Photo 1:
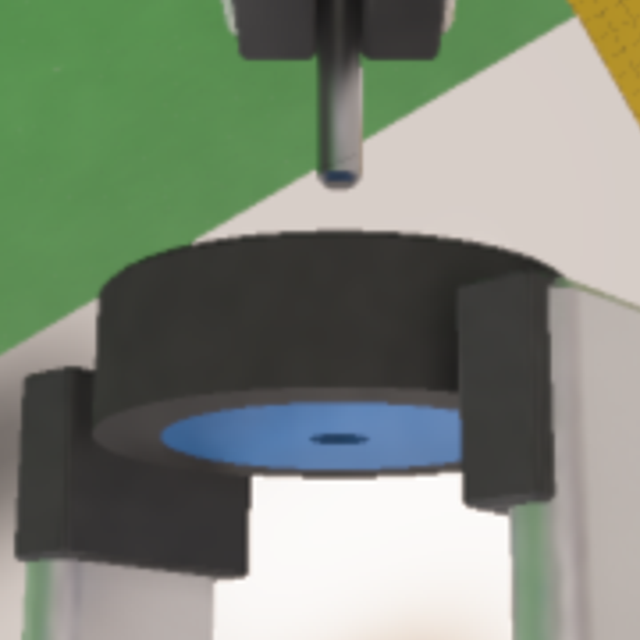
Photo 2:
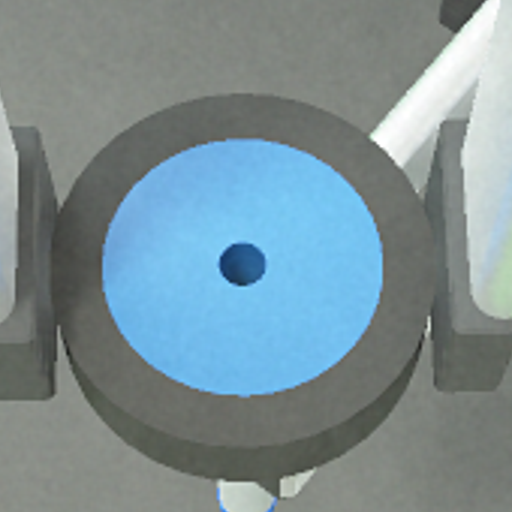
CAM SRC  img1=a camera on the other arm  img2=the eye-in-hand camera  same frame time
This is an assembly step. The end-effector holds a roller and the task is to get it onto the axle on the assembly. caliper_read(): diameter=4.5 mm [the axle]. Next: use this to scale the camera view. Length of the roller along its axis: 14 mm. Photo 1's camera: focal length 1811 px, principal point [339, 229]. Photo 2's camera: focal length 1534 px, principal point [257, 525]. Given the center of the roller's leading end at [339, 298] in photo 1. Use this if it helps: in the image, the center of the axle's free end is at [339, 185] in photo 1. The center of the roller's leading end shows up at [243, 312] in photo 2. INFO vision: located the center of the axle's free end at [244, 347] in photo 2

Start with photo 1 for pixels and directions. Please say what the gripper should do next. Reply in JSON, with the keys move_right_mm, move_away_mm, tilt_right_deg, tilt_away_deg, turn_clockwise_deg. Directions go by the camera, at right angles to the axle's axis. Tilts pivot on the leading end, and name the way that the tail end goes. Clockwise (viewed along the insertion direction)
{"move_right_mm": 0.0, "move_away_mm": 0.0, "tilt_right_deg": 0, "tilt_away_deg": 0, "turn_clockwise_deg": 0}
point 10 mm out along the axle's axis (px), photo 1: [339, 285]
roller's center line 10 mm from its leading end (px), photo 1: [339, 402]
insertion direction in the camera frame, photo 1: [0.00, -0.96, 0.30]
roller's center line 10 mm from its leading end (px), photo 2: [242, 277]
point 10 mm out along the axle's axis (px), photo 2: [243, 316]
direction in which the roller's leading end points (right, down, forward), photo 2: [0.00, 0.28, 0.96]
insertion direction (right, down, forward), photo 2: [0.00, 0.28, 0.96]
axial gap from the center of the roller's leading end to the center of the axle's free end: 11.2 mm
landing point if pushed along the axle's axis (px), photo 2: [244, 347]
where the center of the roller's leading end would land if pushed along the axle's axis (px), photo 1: [339, 185]
